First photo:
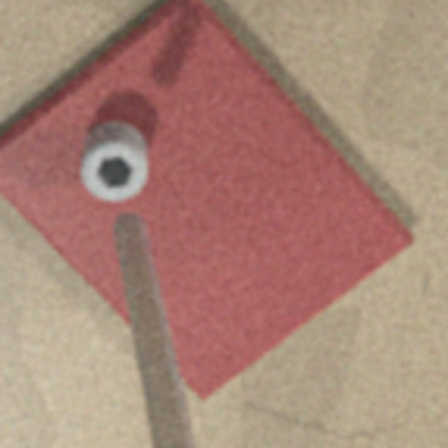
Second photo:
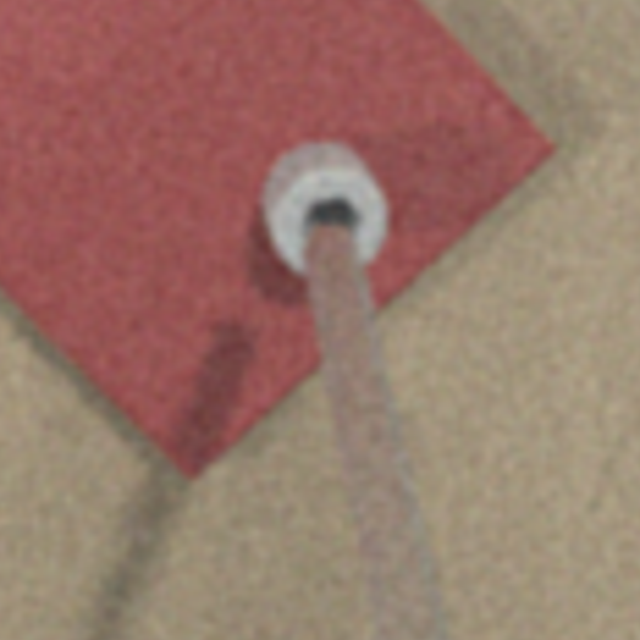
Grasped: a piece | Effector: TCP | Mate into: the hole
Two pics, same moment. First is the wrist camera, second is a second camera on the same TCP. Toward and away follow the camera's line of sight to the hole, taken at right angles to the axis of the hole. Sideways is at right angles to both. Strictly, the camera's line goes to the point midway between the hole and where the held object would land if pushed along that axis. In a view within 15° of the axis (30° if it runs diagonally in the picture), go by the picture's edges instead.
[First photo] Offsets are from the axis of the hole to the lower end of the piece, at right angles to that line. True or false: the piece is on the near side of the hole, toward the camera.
False

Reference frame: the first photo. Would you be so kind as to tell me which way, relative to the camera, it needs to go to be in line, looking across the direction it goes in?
Toward the camera

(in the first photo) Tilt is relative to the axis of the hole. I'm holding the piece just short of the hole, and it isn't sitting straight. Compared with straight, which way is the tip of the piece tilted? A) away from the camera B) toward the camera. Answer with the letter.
A

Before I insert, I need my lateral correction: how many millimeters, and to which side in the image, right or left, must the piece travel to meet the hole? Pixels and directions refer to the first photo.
1 mm, left

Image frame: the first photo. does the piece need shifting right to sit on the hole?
no
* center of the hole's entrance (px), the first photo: x=114, y=172
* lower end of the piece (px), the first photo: x=129, y=224
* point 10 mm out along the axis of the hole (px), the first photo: x=115, y=218
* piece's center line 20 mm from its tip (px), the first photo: x=148, y=320
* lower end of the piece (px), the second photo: x=330, y=248
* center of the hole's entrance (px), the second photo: x=331, y=225
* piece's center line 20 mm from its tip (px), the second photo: x=365, y=418
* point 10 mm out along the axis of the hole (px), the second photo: x=359, y=288
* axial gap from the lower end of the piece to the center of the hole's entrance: 8 mm
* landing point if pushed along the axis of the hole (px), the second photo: x=308, y=199
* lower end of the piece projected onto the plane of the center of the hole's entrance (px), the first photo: x=127, y=187

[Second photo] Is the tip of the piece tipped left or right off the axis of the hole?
right

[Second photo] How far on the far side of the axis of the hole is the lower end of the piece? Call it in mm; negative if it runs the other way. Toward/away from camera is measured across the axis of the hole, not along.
-2

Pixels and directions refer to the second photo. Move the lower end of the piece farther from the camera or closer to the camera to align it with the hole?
farther
